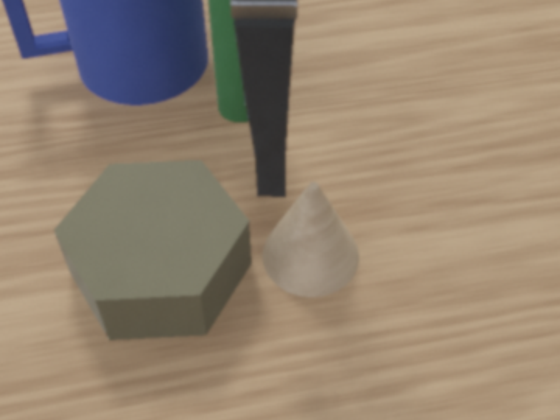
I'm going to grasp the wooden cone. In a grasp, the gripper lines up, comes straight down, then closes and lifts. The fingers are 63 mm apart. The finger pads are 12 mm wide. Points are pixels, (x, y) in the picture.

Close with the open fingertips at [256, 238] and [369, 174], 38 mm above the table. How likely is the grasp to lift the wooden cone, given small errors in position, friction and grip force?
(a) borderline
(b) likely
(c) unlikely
b
